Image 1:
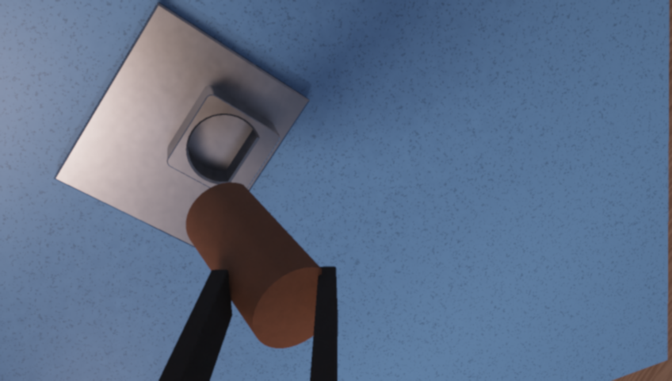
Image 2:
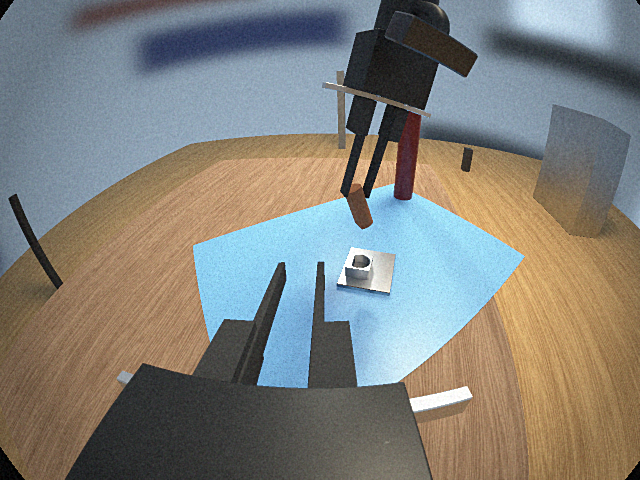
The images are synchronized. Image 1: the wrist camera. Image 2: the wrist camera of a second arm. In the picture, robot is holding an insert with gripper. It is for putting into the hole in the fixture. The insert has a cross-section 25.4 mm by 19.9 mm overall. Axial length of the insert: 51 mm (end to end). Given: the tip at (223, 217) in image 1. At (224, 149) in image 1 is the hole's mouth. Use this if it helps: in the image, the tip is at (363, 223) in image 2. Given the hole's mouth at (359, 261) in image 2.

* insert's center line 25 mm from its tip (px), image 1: (256, 258)
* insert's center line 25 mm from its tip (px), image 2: (357, 206)
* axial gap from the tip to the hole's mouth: 57.5 mm
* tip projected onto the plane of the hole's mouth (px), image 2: (361, 258)
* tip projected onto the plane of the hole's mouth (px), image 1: (214, 160)
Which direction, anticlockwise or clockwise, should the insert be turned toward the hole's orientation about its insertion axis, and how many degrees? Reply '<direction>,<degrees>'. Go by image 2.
clockwise,37
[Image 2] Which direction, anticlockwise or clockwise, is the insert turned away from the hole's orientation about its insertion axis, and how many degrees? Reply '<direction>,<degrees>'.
anticlockwise,37
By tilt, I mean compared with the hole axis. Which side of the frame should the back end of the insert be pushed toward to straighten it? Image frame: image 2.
Right
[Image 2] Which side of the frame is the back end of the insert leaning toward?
Left
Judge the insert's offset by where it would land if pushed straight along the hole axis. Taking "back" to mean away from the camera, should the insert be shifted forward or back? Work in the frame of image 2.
forward
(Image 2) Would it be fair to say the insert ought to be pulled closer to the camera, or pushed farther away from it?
pulled
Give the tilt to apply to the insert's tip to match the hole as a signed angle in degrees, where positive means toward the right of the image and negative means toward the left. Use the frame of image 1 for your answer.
+16°
